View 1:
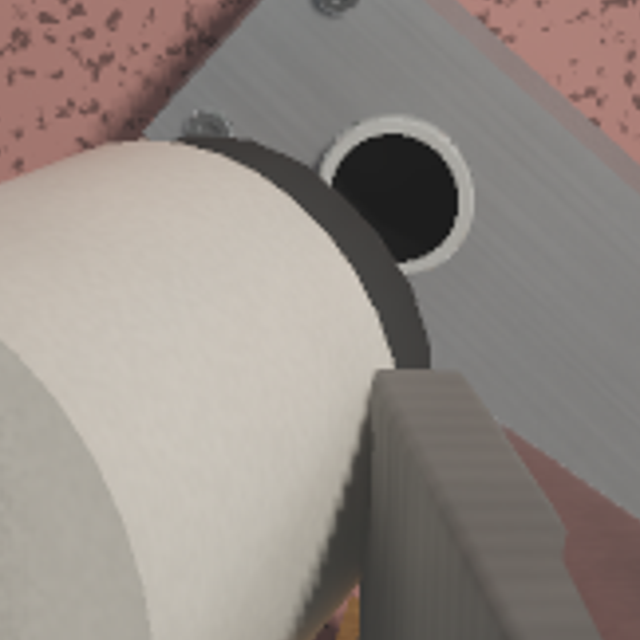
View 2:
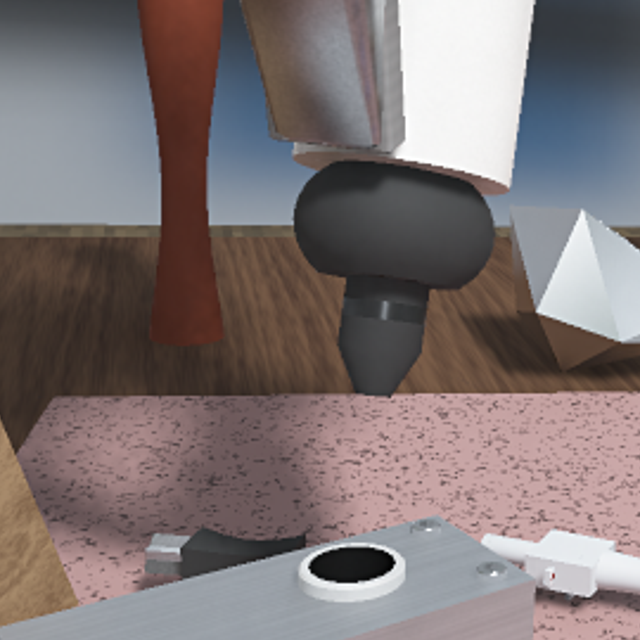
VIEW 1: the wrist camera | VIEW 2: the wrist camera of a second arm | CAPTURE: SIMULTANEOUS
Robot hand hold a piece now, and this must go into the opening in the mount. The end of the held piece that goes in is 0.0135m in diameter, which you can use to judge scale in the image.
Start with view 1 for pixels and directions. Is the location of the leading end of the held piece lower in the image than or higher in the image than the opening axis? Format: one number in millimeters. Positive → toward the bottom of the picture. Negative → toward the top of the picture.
-2
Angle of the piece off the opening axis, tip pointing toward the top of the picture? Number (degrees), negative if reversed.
0
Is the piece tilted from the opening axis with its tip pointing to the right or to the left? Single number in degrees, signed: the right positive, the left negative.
19
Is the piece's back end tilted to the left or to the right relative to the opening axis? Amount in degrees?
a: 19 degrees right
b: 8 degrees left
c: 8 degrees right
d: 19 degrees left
d
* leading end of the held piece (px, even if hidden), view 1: (357, 256)
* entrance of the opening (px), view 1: (394, 198)
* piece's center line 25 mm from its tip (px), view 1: (242, 338)
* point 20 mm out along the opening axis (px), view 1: (392, 249)
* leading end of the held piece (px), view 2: (373, 395)
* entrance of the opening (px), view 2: (352, 564)
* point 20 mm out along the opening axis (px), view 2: (353, 455)
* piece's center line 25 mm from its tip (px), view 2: (393, 249)
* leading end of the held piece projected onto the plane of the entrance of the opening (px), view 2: (370, 557)
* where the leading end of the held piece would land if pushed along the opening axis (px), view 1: (365, 179)
